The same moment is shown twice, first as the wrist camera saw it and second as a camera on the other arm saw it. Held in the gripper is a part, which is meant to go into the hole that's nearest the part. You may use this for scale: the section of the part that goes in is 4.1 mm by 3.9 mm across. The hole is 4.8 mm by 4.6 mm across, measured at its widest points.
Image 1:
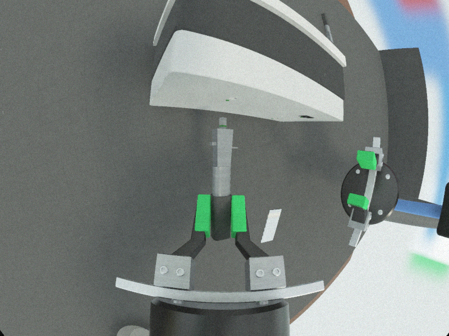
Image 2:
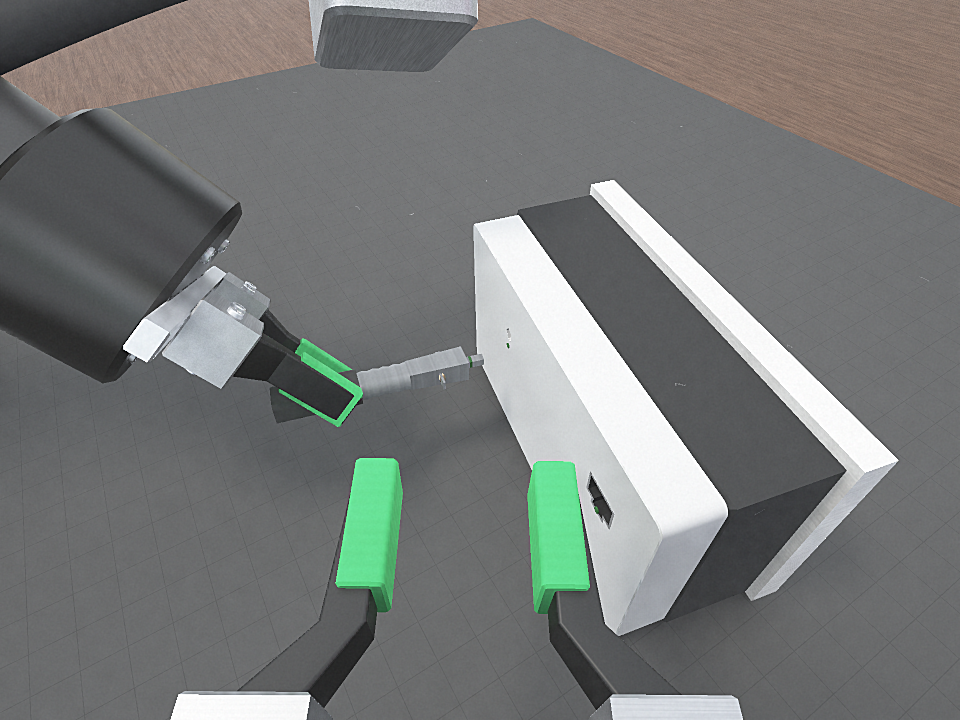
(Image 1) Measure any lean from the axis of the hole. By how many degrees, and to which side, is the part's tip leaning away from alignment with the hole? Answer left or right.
2 degrees, left

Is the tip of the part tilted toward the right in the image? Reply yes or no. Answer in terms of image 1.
no

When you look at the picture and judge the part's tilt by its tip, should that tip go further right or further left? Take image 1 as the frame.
The tip should go further right.

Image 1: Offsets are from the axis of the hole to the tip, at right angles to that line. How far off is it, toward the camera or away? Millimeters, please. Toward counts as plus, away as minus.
-7.7 mm

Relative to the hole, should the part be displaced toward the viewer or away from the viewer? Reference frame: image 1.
Toward the viewer

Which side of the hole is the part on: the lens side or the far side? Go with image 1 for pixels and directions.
the far side

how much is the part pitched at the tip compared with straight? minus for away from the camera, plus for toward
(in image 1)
-3°

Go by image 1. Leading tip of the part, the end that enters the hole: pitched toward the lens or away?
Away

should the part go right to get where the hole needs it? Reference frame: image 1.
yes

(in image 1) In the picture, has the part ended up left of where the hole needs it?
Yes
